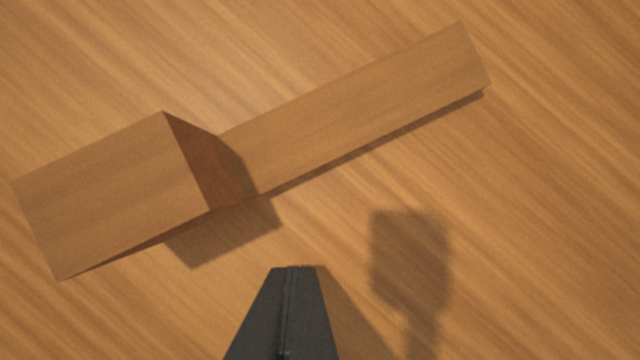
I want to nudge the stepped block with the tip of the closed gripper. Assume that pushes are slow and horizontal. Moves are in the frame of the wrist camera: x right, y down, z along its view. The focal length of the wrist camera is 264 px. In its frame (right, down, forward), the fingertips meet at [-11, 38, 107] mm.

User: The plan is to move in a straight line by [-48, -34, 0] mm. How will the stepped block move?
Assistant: It slides, and turns clockwise by about 15° (seen from above).

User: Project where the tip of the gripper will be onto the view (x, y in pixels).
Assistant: [175, 189]

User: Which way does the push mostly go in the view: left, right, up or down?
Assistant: left

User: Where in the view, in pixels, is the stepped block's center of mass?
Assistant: [235, 162]
